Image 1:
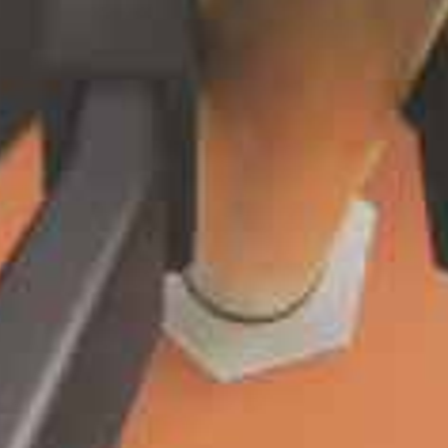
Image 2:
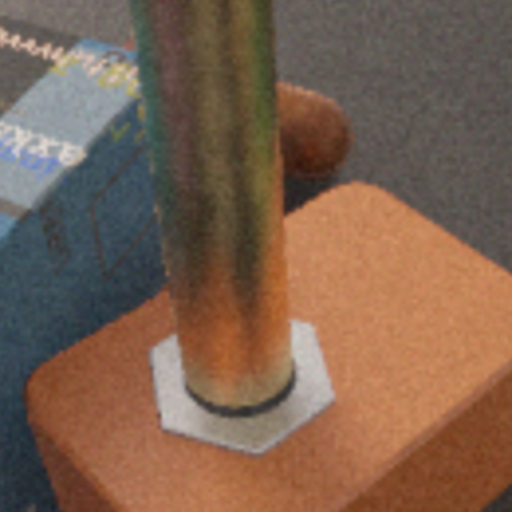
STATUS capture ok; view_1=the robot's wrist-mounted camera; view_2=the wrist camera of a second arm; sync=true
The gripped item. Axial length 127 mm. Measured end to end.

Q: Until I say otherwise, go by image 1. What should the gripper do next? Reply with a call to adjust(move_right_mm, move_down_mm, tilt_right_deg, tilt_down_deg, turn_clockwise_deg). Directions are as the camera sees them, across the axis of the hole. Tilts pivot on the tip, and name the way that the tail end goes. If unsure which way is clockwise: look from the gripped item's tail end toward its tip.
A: adjust(-0.2, 0.2, 0, 0, 0)

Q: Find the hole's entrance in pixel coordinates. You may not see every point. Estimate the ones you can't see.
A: [250, 245]

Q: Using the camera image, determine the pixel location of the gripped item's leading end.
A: [252, 240]

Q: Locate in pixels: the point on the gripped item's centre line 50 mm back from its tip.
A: [278, 143]

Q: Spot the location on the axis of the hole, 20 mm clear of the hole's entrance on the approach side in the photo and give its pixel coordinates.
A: [259, 212]

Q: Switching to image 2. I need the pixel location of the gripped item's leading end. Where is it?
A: [237, 363]

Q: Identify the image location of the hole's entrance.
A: [239, 373]

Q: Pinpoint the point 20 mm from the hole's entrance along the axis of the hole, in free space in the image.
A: [228, 277]

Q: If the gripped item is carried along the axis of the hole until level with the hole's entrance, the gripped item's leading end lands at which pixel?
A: [238, 372]

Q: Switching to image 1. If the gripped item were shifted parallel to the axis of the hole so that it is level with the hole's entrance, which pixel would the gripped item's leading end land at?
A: [252, 243]

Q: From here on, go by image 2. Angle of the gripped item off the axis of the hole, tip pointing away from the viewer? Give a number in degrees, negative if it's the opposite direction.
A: -0.1
